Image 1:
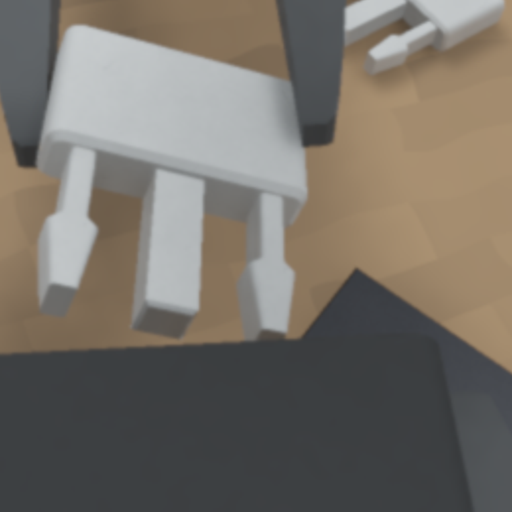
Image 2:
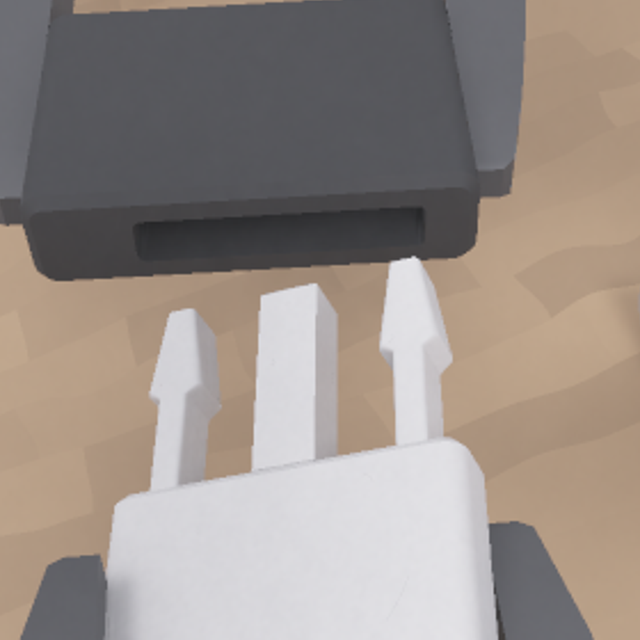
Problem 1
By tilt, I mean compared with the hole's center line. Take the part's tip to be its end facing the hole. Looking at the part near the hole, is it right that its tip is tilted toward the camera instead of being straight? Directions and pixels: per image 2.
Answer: Yes

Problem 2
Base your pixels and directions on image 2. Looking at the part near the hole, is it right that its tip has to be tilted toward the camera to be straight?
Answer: No

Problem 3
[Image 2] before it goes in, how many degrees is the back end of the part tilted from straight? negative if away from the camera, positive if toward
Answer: -2°

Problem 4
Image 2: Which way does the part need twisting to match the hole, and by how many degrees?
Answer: Clockwise, 20°

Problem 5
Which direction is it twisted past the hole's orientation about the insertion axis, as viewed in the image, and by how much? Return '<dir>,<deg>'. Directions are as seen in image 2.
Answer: counterclockwise,20

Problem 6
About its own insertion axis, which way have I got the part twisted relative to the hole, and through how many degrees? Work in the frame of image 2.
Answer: Counterclockwise, through 20 degrees.

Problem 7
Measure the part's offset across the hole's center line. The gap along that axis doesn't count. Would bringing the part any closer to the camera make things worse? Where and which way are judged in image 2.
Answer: No

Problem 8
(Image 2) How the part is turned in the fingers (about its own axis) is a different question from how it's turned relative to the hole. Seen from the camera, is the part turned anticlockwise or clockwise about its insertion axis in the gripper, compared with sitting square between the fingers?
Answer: Anticlockwise

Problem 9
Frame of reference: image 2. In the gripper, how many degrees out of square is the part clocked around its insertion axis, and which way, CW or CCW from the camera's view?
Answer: 21° CCW

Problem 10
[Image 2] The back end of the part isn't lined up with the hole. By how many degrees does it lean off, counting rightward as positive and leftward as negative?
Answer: -3°

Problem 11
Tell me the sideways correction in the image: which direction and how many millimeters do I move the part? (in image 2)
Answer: Left, 2 mm
